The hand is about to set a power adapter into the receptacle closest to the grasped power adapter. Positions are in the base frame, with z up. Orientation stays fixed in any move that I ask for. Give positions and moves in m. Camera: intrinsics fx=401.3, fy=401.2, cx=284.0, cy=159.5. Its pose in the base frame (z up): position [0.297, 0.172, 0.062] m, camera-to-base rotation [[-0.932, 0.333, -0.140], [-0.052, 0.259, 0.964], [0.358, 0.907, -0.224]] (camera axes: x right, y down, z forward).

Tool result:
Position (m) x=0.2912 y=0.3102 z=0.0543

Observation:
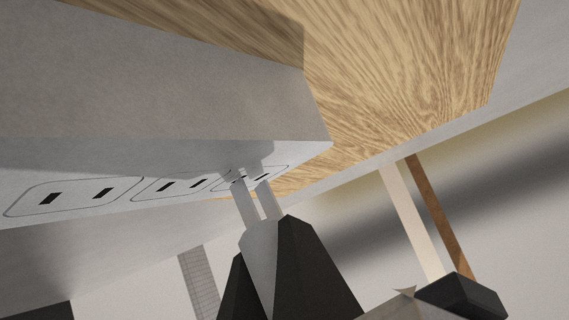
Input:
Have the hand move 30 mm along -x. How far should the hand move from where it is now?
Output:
x=-0.0300 y=0.0000 z=0.0000
